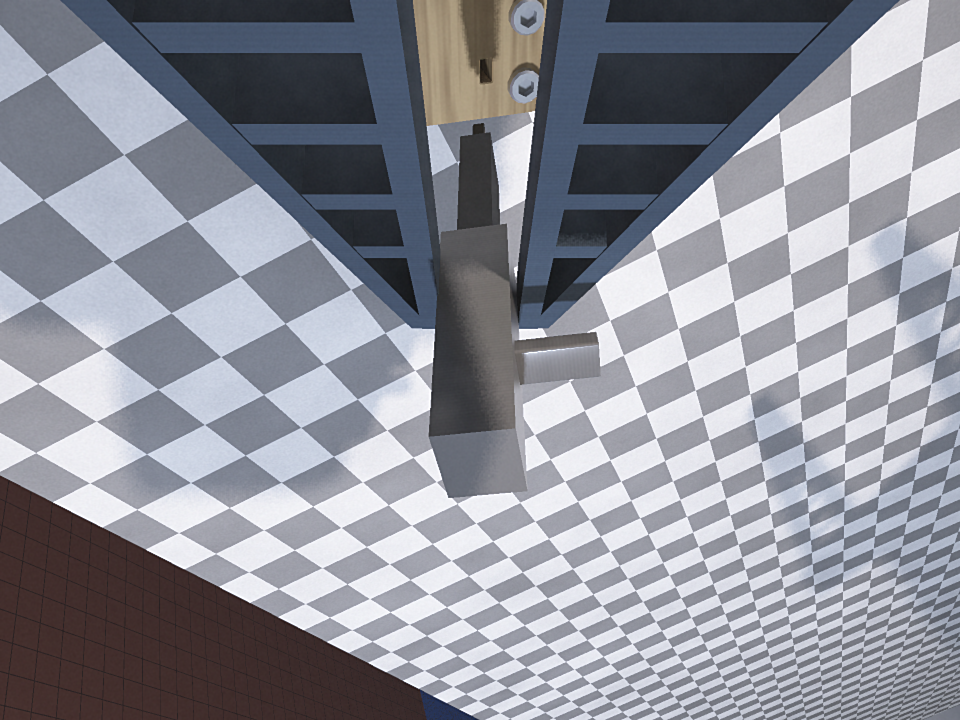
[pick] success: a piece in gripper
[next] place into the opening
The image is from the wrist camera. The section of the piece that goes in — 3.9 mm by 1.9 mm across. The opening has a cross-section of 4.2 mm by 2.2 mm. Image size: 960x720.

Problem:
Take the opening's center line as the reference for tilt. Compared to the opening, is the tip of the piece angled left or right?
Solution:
Right.
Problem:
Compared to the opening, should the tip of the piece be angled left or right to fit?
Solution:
Left.
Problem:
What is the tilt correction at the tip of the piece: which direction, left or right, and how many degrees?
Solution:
Left, 16°
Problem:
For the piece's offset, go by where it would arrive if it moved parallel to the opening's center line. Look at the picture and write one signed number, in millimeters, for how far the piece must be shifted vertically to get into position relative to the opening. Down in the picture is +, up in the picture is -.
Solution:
-5.6 mm
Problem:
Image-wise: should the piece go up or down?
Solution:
Up
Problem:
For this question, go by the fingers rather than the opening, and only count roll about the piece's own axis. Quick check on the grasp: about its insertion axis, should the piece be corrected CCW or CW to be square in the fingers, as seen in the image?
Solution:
CW
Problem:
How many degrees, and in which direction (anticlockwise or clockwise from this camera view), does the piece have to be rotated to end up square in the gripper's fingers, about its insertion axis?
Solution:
9°, clockwise
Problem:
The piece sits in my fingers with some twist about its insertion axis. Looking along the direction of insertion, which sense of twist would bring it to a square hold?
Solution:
Clockwise
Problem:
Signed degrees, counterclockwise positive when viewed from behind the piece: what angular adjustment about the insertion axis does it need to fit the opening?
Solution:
-9
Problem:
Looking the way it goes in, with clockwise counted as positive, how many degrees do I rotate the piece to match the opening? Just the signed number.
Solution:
+9
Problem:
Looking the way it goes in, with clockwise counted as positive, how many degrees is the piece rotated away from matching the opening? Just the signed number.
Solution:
-9
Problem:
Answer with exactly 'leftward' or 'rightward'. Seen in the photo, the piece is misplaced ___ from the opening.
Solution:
leftward
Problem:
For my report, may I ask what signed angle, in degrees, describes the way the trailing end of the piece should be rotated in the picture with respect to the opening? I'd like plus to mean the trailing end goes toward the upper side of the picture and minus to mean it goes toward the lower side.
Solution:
+3°
